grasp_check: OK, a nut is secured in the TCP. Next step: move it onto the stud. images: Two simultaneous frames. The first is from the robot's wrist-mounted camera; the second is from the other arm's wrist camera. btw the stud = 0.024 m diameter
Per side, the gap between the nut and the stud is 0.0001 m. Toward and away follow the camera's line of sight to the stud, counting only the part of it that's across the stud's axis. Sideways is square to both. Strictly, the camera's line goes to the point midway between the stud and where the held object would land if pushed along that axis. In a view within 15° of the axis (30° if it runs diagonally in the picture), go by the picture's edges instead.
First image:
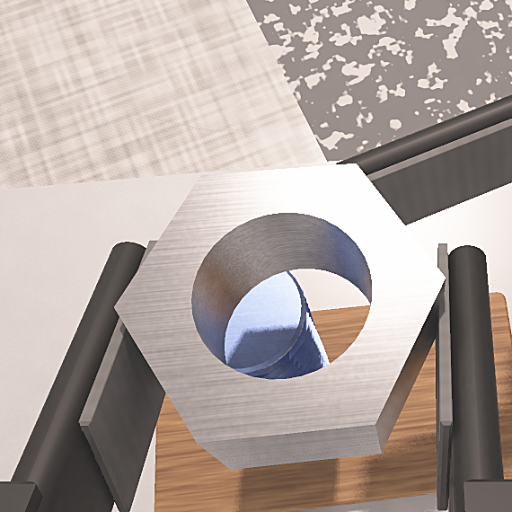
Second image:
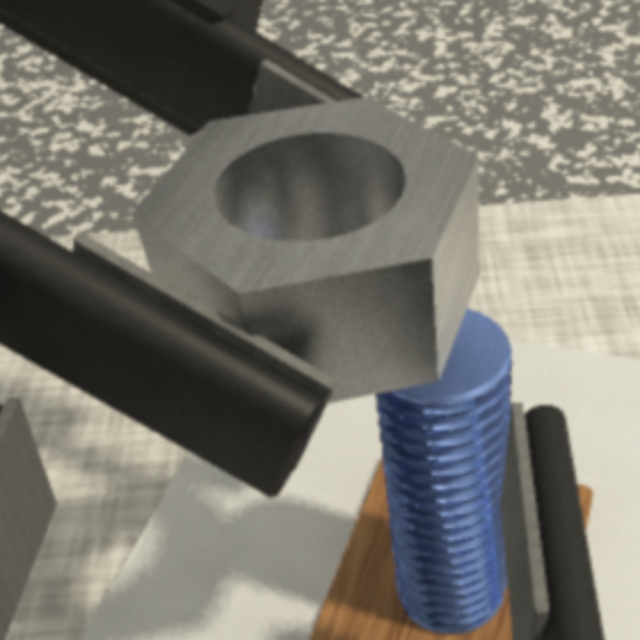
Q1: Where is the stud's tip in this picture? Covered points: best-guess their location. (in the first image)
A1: [241, 311]
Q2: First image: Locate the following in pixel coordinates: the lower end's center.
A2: [302, 339]
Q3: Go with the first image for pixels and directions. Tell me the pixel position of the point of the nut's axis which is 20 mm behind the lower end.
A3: [283, 293]
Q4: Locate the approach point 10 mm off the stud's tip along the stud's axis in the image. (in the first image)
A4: [229, 291]
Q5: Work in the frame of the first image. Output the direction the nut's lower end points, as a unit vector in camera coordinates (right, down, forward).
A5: [-0.05, 0.41, 0.91]
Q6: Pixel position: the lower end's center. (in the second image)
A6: [329, 306]
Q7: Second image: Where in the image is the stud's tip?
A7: [441, 348]
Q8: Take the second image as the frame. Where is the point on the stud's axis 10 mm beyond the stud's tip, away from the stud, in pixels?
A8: [438, 301]
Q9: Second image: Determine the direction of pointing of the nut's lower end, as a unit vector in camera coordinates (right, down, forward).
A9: [0.02, 0.68, 0.73]
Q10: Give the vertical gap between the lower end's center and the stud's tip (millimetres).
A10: 17 mm
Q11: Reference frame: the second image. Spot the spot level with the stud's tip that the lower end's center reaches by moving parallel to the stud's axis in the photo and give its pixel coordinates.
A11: [343, 390]
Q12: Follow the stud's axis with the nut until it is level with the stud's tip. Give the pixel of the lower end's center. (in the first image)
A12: [314, 369]
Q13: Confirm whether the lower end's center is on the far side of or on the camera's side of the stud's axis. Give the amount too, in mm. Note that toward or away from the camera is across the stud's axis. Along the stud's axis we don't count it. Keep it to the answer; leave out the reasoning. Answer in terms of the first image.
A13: camera's side, 16 mm
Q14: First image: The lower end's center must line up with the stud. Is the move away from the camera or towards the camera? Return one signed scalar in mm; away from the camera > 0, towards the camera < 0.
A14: 16
